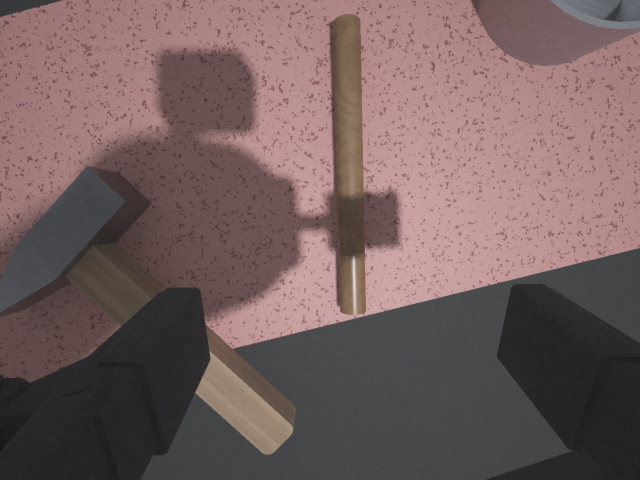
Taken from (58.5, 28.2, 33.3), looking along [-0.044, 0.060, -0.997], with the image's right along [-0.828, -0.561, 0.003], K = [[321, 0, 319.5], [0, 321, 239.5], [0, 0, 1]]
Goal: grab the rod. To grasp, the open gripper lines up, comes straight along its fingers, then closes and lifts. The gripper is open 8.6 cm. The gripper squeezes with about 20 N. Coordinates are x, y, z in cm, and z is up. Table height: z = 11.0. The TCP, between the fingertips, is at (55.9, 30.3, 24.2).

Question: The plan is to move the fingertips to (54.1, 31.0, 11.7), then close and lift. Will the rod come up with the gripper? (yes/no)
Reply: yes

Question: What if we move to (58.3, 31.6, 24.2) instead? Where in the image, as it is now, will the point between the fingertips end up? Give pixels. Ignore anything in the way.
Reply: (259, 317)

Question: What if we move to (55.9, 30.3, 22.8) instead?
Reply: (350, 310)
